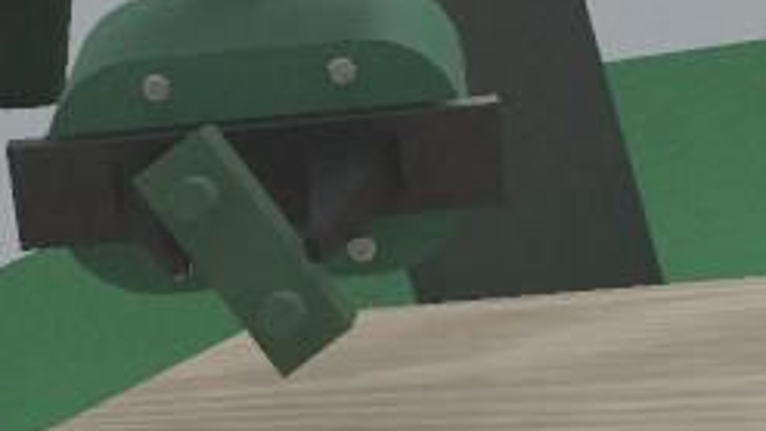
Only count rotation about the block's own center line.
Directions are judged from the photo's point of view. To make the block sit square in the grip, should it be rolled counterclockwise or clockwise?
clockwise
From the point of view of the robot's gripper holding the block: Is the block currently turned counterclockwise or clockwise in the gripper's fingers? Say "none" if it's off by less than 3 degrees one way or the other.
clockwise
